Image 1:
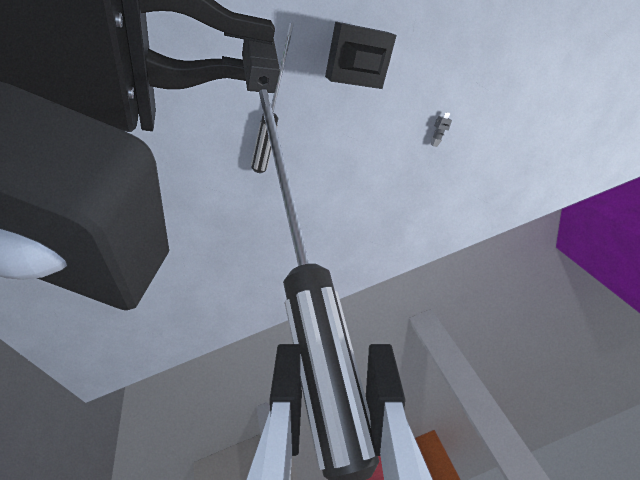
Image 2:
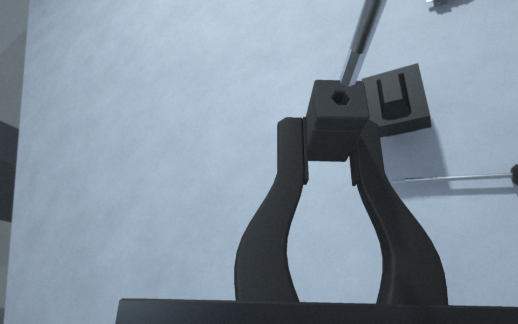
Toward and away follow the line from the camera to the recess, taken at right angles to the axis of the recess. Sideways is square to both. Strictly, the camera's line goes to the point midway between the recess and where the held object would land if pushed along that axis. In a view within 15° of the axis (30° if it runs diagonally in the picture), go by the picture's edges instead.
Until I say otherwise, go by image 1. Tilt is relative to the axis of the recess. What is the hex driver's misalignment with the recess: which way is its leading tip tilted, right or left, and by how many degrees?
Left, 3 degrees
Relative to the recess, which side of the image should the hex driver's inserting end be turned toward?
Right
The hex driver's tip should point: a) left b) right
b
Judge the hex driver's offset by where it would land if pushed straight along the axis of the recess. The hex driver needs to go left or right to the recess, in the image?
Right
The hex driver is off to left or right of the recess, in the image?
Left
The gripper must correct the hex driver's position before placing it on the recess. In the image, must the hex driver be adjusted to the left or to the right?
To the right
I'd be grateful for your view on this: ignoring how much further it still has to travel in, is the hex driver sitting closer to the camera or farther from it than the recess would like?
closer
